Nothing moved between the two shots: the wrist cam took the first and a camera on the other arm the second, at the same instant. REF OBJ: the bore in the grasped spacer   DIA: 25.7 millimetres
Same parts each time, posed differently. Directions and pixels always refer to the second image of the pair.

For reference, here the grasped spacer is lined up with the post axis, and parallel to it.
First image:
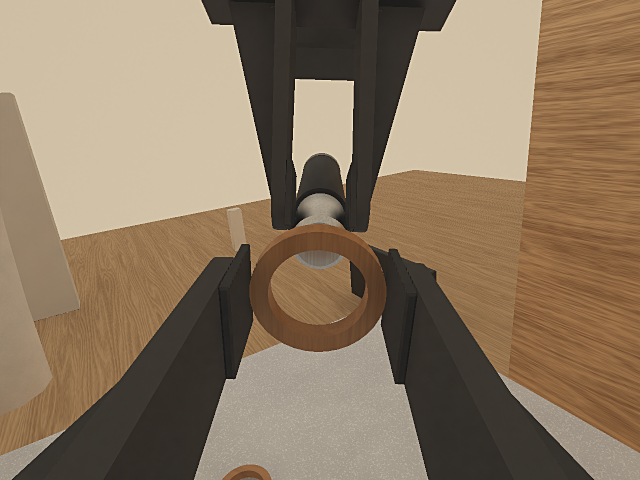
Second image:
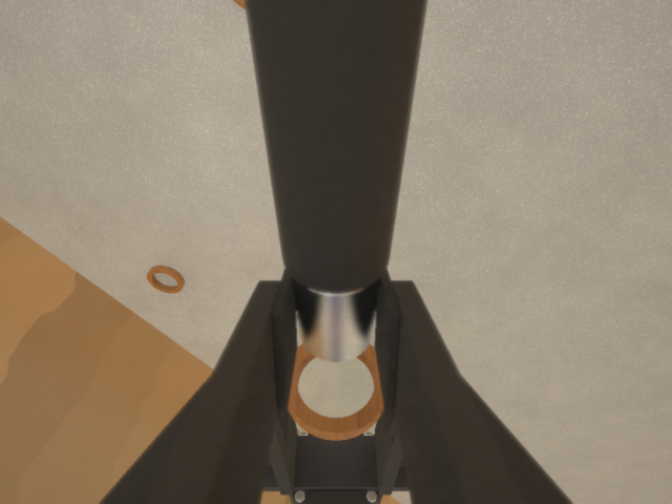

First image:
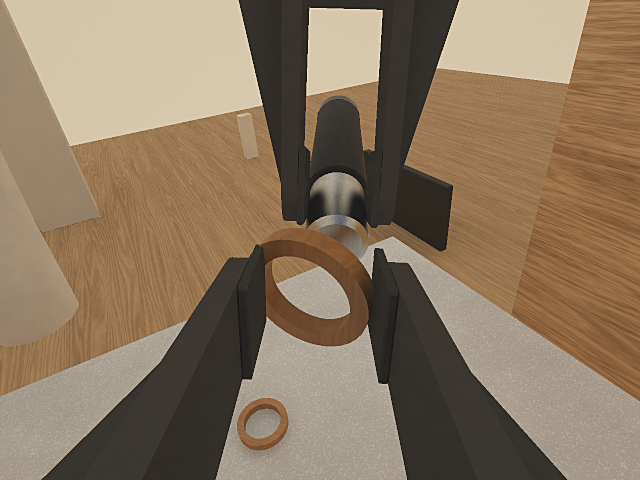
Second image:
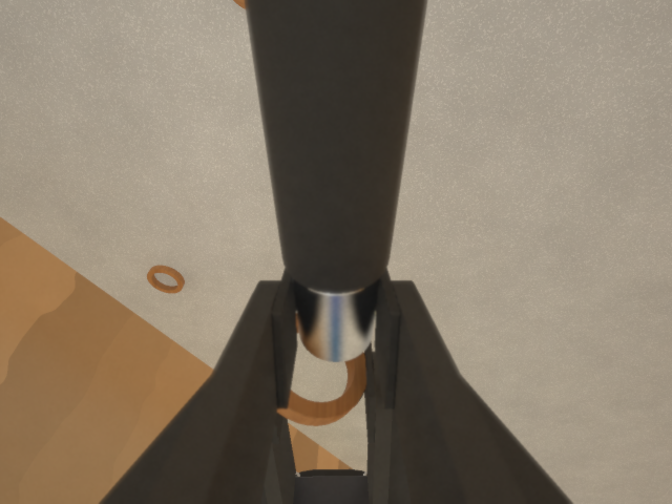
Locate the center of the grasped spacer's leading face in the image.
(316,360)
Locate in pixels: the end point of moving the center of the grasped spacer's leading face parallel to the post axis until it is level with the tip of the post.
(314,331)
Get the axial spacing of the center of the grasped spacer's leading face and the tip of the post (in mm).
16.7

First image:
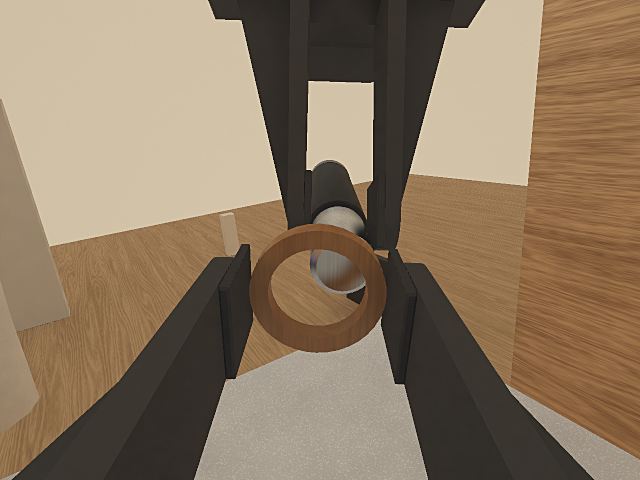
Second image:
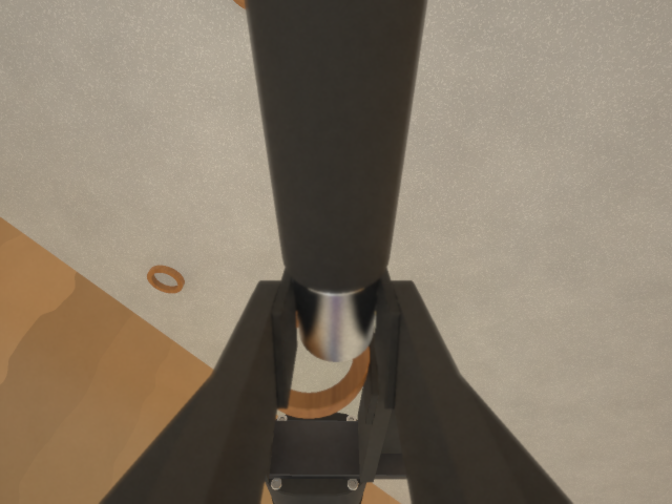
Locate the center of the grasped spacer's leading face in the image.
(310,350)
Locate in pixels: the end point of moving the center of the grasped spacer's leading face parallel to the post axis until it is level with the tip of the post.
(308,331)
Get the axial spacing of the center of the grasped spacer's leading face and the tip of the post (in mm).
10.9

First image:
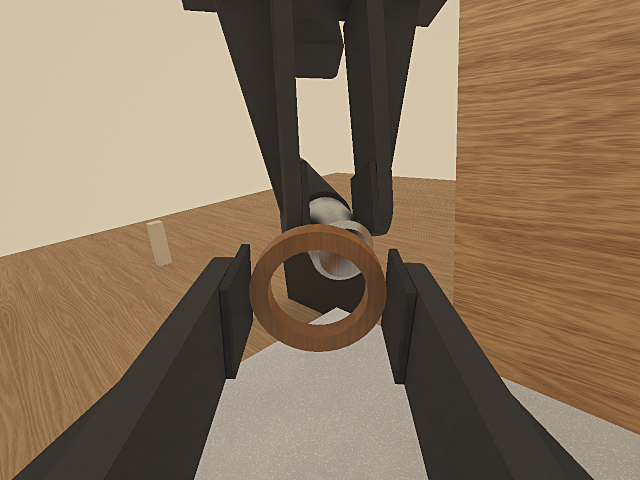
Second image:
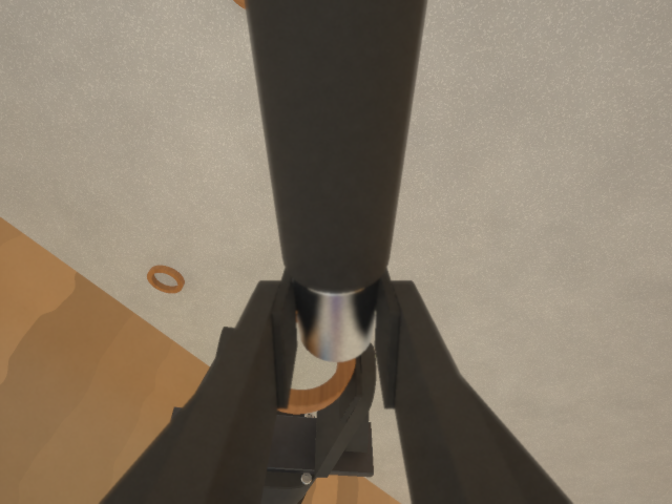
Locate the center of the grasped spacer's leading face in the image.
(300,348)
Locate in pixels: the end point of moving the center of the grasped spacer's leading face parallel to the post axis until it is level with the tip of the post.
(297,323)
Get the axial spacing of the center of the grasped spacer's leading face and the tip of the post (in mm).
14.1
